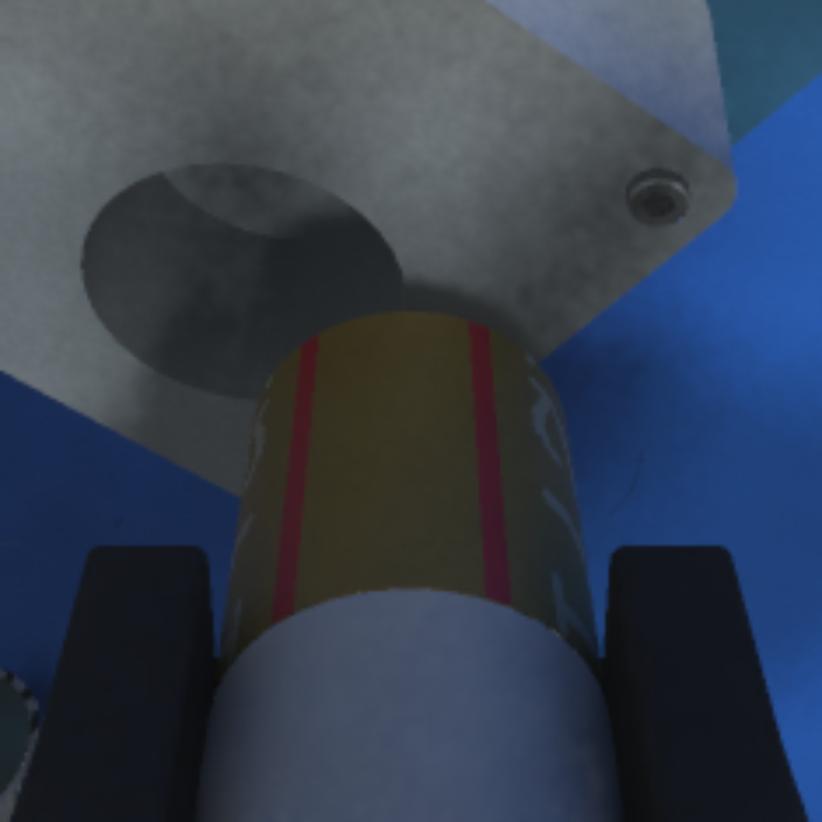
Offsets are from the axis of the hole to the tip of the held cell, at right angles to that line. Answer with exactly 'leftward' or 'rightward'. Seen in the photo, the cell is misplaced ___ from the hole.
rightward
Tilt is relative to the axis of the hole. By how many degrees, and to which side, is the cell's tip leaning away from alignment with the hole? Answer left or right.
3 degrees, left
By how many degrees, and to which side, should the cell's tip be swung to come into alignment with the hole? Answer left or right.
3 degrees, right
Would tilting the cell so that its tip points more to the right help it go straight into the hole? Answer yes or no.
yes
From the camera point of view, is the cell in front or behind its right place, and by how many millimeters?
Behind, 4.2 mm
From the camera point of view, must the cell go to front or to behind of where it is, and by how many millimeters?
To front, 4.2 mm
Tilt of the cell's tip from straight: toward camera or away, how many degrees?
Away, 10°
